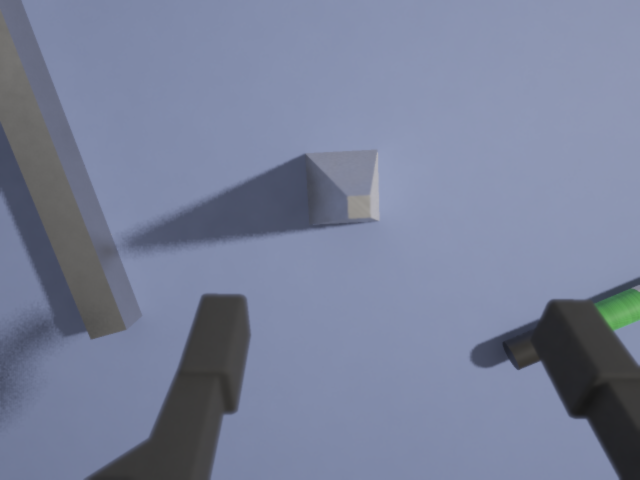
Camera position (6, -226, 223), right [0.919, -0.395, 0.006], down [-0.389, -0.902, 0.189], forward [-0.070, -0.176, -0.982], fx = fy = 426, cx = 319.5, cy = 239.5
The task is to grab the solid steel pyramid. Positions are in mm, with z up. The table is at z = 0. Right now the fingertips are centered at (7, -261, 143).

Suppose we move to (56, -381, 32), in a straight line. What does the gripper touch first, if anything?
Nothing
